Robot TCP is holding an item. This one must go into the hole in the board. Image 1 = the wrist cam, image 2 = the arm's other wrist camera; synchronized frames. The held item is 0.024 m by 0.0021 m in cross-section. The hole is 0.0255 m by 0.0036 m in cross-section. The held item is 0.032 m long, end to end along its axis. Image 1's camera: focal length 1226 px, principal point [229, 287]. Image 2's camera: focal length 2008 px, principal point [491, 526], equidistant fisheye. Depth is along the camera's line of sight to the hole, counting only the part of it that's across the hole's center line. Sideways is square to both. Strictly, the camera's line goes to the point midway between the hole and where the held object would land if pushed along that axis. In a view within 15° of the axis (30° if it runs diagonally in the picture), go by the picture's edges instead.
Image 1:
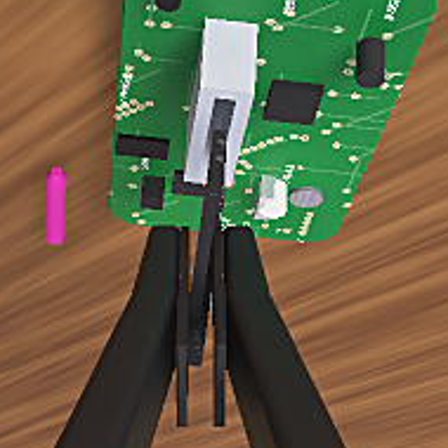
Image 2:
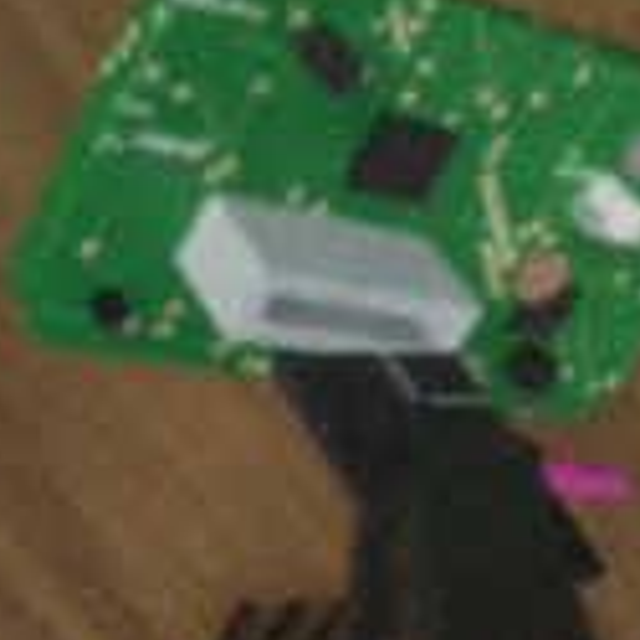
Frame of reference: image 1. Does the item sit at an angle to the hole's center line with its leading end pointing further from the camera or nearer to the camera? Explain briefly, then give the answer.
If it were straight, the item would be seen about 59° from end-on
It's seen about 63° from end-on
Its rear end leans 63 - 59 = 4° further from the camera, so its leading end points nearer to the camera
=> Nearer
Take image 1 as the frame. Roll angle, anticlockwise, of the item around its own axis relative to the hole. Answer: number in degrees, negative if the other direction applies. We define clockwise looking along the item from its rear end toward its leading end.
6
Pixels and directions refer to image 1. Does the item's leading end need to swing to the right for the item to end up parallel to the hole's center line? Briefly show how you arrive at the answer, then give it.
Leading end at [219, 164]
30 mm back along its center line: [196, 331]
If it were straight, that would be at [209, 328]
The difference has a component of 13.1 px to the left
At about 6.32 px/mm, that's 13.1 / 6.32 = 2.1 mm
Its rear end leans asin(2.1 / 30) = 4° that way, so its leading end points to the right
=> No
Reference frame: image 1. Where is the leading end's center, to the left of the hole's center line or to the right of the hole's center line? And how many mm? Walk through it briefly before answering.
Leading end at [219, 164], hole at [216, 139]
Gap along the axis ≈ 7.4 mm
Pushed straight in, it lands at [221, 127]
Its miss has a component of 4.4 px to the right
Scale that way ≈ 5.81 px/mm
Offset = 4.4 / 5.81 = 0.8 mm
=> Right, 0.8 mm
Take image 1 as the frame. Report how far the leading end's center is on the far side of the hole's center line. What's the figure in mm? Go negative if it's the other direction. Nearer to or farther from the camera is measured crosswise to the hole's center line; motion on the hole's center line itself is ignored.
-4.1
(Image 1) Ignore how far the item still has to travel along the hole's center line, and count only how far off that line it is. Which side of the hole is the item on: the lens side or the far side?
the lens side
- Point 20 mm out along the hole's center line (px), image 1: [210, 242]
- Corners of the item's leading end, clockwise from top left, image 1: [213, 128], [226, 130], [224, 197], [213, 195]
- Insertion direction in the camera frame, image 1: [0.05, -0.90, 0.43]
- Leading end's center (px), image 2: [362, 357]
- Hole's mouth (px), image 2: [359, 322]
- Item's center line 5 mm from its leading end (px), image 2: [384, 390]
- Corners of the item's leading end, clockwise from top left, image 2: [273, 349], [453, 350], [444, 365], [265, 365]
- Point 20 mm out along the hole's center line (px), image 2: [446, 442]
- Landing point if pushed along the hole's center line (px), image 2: [331, 314]
